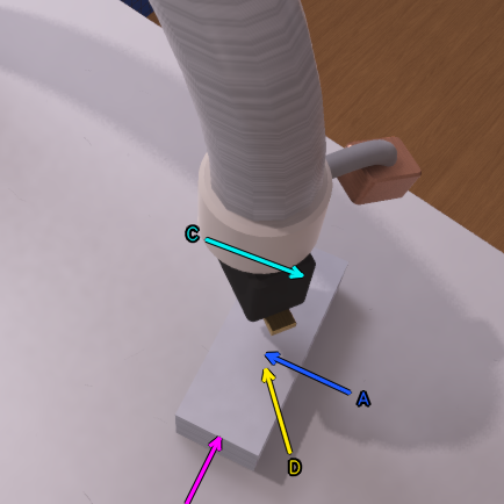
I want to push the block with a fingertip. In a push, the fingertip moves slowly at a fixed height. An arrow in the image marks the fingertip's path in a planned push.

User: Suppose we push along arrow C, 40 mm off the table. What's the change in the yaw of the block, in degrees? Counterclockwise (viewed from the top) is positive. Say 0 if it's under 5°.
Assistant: -22

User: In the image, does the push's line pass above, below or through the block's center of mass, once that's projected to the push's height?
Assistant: Above it

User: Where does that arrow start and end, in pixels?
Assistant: From (206, 239) to (301, 275)
